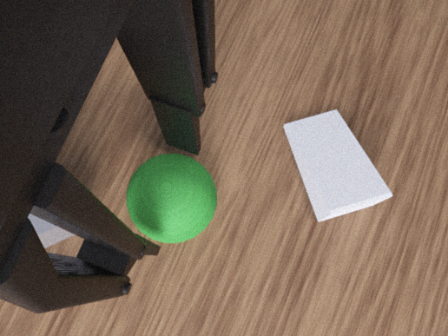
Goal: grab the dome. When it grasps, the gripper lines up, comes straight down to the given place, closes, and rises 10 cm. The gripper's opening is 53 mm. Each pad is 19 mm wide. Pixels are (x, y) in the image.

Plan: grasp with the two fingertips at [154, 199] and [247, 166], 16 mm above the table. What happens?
A finger hits the dome on the way in.
